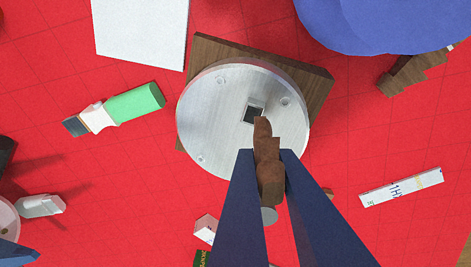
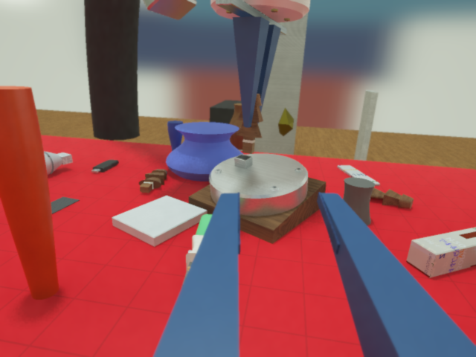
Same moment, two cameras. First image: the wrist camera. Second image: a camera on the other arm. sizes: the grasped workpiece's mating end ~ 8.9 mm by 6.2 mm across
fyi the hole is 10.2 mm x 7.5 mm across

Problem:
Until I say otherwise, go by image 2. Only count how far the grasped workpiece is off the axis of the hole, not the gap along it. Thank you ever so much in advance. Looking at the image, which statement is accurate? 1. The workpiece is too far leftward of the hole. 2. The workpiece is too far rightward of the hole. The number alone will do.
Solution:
2
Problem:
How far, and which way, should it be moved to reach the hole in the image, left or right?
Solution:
5 mm left
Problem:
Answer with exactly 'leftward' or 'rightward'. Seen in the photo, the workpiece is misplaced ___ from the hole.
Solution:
rightward
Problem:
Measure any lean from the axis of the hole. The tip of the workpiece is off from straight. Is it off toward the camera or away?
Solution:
toward
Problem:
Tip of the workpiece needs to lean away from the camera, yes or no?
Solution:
Yes
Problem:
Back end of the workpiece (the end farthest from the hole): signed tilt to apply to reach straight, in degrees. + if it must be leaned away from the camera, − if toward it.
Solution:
-9°
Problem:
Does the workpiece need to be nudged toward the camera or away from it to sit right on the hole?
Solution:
Toward it
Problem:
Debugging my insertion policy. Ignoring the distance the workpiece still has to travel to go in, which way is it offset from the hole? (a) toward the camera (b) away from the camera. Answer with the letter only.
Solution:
b
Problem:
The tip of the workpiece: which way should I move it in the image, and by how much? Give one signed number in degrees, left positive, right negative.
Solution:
-7°
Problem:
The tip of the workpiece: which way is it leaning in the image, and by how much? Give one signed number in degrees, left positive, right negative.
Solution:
7°
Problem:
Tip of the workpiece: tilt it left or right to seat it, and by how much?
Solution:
Right by 7°
